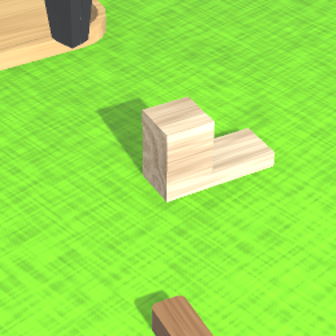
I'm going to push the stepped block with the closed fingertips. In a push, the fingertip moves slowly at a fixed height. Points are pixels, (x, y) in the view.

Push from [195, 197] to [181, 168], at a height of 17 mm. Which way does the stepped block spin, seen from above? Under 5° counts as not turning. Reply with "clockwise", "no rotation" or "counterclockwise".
clockwise
